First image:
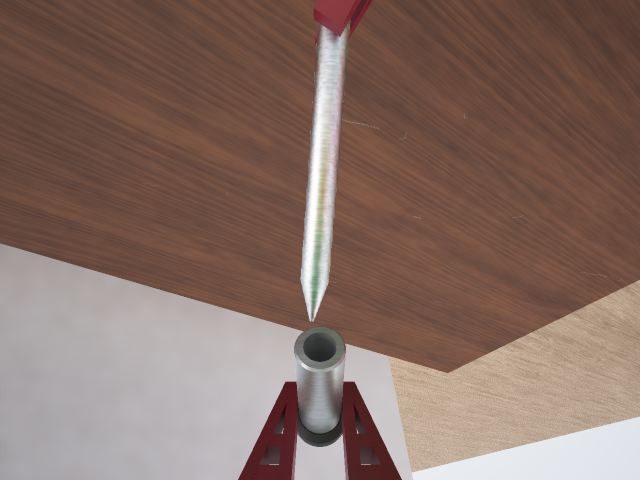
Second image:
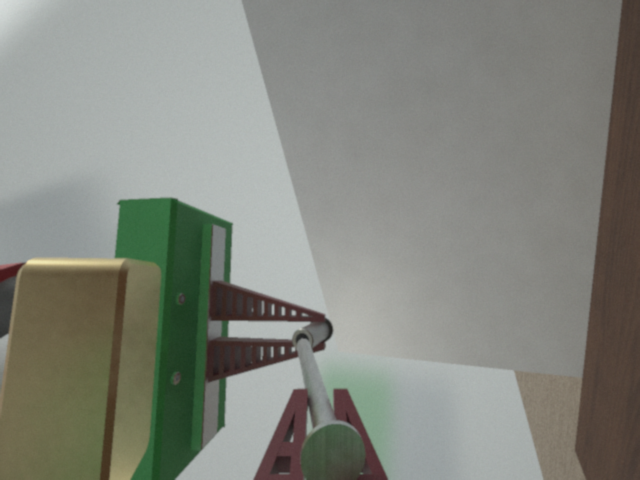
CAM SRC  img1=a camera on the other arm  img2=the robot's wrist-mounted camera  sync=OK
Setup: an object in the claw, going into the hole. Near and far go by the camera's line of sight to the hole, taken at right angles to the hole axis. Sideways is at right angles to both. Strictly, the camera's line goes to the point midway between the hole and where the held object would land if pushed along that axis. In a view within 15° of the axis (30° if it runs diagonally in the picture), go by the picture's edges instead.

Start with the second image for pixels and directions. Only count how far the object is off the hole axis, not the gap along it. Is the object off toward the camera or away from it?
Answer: toward

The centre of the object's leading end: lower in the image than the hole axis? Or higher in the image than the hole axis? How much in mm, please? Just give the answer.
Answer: 0 mm

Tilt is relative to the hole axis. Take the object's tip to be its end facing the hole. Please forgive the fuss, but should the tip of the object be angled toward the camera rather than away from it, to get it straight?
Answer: Yes

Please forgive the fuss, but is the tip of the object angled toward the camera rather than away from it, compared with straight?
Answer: No
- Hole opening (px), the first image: (319,346)
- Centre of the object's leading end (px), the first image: (311,320)
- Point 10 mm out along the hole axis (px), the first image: (319,309)
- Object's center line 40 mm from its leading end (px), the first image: (329,86)
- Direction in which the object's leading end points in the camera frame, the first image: [-0.08, 0.99, 0.13]
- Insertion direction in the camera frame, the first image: [0.00, 0.83, 0.55]
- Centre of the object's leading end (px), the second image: (301,339)
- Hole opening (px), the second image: (302,340)
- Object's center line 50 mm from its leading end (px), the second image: (319,405)
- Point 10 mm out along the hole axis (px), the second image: (292,346)
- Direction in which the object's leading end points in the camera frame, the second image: [-0.15, 0.06, 0.99]
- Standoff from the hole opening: 5 mm
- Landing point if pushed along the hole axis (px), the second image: (306,337)
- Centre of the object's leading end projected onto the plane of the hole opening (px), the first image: (312,338)

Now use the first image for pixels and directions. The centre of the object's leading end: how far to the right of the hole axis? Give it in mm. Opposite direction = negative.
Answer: -1
